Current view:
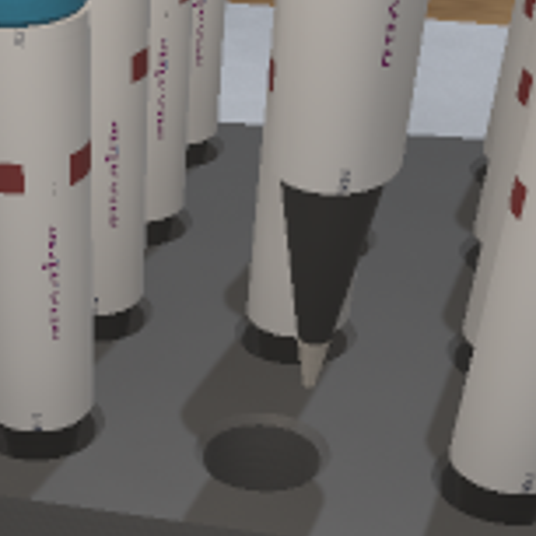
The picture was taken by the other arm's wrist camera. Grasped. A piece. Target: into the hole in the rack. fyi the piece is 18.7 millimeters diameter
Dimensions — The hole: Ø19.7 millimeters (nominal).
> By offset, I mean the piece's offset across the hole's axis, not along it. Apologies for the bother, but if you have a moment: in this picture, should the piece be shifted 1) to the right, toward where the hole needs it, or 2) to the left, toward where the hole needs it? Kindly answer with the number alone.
2
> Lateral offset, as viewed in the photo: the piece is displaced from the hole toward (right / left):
Right
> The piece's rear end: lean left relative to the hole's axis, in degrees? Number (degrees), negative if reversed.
+1
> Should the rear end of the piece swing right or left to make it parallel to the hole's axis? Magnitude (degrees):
Right, 1 deg
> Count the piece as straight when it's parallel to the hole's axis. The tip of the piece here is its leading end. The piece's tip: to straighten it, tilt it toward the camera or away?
Toward, by 6°.
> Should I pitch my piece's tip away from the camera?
No.
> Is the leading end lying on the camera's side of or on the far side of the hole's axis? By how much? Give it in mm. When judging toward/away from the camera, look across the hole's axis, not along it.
Far side, 10 mm
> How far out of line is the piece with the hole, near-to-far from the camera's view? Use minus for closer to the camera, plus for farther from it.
+10 mm
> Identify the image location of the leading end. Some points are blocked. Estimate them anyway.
(309, 384)
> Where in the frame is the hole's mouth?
(262, 450)
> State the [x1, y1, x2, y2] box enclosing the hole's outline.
[203, 417, 321, 485]
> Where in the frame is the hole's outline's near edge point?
(257, 485)
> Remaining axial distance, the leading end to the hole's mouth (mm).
7 mm
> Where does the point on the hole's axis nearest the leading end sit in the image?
(265, 415)
